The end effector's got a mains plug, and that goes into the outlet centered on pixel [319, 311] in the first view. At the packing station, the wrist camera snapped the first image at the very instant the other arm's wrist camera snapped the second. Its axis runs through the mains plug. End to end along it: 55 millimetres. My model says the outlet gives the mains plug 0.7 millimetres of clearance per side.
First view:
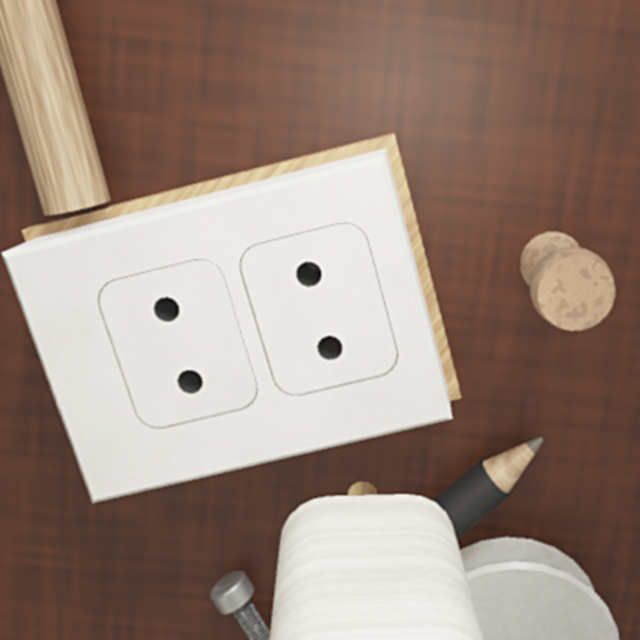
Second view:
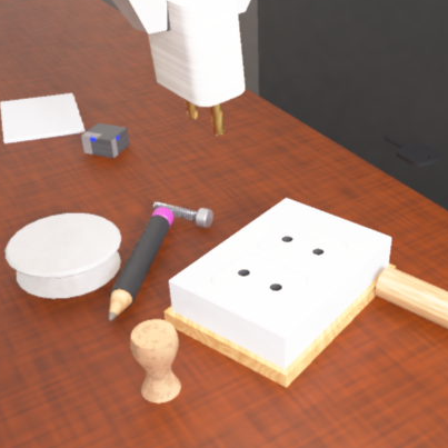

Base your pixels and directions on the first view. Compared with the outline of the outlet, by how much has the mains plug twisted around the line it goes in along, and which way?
Clockwise, 15°.
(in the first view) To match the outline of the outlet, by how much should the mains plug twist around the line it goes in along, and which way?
Anticlockwise, 15°.
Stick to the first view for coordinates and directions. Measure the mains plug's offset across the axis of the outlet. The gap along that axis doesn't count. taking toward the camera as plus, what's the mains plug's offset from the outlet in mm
-12.5 mm
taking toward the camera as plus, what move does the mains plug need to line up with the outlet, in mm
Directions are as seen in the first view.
+12.5 mm
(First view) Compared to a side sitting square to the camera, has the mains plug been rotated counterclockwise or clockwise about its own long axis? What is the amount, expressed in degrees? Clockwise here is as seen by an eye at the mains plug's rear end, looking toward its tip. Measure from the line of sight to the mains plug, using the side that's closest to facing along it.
clockwise, 4°
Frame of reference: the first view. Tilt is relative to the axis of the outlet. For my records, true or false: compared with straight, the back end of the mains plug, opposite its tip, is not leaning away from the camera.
True
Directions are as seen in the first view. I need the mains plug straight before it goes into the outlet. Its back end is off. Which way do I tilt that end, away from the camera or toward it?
Away from the camera.
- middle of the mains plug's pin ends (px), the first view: (361, 550)
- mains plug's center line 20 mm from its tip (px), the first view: (367, 636)
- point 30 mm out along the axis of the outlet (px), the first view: (304, 352)
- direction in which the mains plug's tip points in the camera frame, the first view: [-0.08, -0.20, 0.98]
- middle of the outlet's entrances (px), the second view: (259, 279)
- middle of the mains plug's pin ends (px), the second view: (205, 125)
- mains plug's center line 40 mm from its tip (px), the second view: (191, 26)
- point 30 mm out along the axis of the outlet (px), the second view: (258, 226)
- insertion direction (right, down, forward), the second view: [-0.01, 0.81, 0.59]
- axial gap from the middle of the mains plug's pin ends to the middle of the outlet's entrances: 76.6 mm
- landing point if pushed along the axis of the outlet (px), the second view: (215, 275)
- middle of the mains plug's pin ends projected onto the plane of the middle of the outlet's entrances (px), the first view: (377, 373)
